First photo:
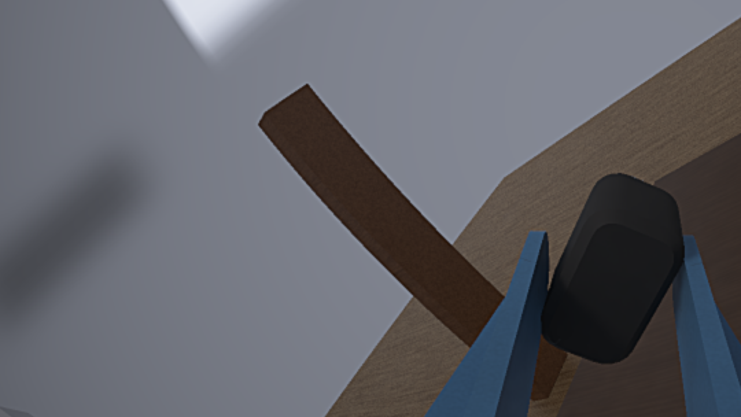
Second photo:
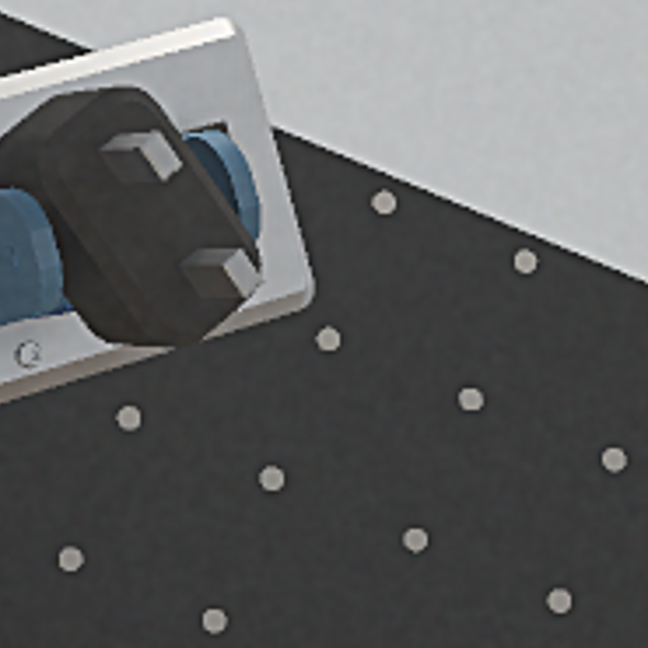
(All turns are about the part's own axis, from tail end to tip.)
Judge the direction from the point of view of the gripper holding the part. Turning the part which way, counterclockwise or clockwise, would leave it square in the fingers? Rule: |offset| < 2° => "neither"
Counterclockwise
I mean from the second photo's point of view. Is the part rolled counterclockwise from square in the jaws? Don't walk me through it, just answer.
Yes
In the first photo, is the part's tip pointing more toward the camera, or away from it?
Away
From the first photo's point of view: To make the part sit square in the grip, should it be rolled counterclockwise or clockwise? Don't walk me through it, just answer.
Counterclockwise
